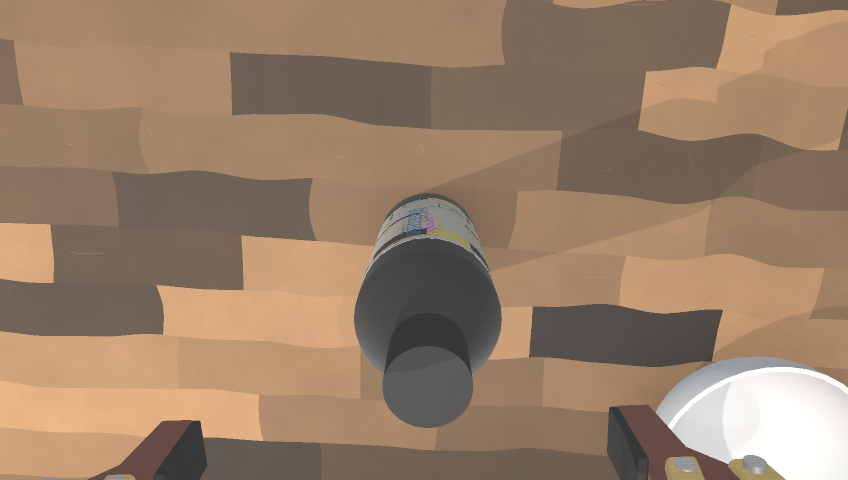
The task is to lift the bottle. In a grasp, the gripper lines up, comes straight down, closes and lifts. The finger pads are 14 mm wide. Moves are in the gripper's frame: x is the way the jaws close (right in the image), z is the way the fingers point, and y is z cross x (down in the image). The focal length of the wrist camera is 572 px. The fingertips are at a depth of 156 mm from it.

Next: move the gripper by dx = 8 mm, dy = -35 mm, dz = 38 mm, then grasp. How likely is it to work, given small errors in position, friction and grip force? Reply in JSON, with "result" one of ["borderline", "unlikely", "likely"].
{"result": "unlikely"}

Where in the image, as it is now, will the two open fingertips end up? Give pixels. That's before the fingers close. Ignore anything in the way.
(256, 276) and (600, 263)

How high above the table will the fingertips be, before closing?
159 mm
